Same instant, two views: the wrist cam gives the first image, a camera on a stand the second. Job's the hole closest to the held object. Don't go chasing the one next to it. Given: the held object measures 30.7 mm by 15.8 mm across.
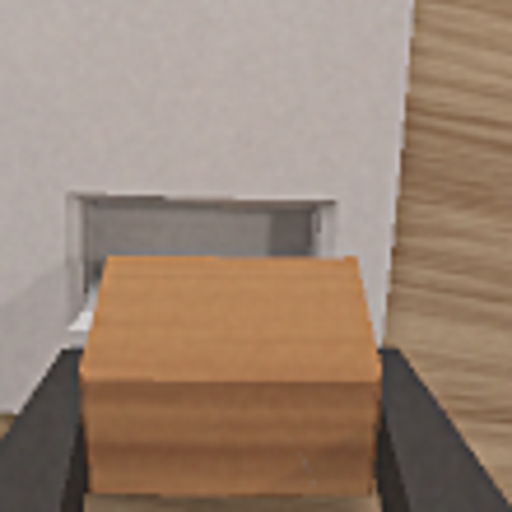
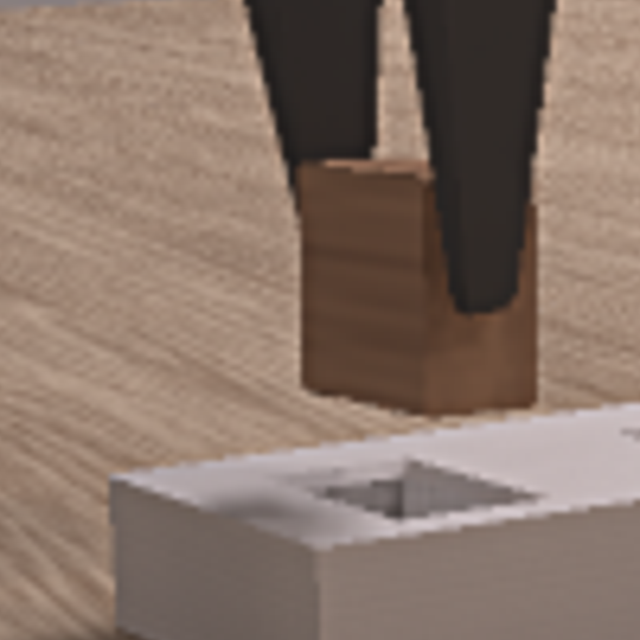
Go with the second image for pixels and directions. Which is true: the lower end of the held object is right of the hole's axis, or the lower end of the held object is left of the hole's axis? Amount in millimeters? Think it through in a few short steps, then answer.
Leading end at (417, 400), hole at (403, 488)
Gap along the axis ≈ 11.7 mm
Pushed straight in, it lands at (421, 492)
Its miss has a component of 18.0 px right
Scale that way ≈ 7.98 px/mm
Offset = 18.0 / 7.98 = 2.3 mm
=> 2.3 mm right

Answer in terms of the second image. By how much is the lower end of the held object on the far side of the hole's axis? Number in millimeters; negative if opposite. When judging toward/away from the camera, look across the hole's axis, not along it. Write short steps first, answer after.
The second image: leading end at (417, 400), hole at (403, 488)
The first image: leading end at (232, 311), hole at (199, 269)
Let g be the gap along the axis, d the offset away from the second image's camera, and s the offset to the right in the second image
s ≈ 2.3 mm
In the second image it looks 10.8 mm out along the axis: 0.98 g + 0.19 d = 10.8
In the first image it looks 4.3 mm across the axis (right is positive): -0.88 d + 0.47 s = 4.3
Solving: g = 11.7 mm, d = -3.7 mm
=> -3.7

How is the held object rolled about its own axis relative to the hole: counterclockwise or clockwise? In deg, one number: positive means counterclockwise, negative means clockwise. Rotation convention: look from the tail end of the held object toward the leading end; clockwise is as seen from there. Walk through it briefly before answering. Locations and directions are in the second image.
Across its leading end, its midline runs from (366, 405) to (467, 396)
Matched to the hole, that would run from (365, 405) to (468, 396)
So it's rolled about 2° counterclockwise
=> 2
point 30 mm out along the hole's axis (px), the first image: (194, 392)
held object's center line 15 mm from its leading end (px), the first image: (231, 371)
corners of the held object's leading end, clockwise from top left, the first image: (113, 257), (351, 259), (346, 360), (117, 358)
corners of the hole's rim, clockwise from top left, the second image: (284, 478), (402, 462), (527, 498), (404, 516)
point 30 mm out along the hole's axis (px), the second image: (393, 251)
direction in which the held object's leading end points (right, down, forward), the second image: [0.02, 0.99, 0.15]
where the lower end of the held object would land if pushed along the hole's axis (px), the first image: (231, 268)

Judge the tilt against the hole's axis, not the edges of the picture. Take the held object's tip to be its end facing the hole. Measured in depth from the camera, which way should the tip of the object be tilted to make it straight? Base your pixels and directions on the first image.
Toward the camera

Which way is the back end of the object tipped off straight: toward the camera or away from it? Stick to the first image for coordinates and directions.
The back end is tipped toward the camera.
